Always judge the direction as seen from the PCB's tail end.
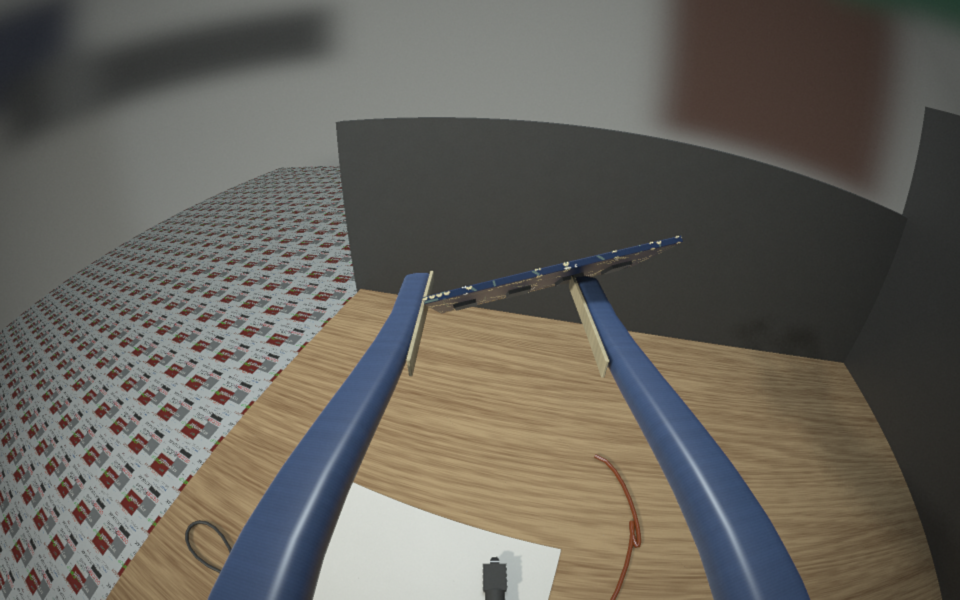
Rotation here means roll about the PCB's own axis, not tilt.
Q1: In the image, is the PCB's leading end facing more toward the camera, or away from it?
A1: Away

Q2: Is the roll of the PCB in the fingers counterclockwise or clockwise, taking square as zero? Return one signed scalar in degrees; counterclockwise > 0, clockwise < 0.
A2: +15

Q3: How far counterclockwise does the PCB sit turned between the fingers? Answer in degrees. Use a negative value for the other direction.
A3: +15
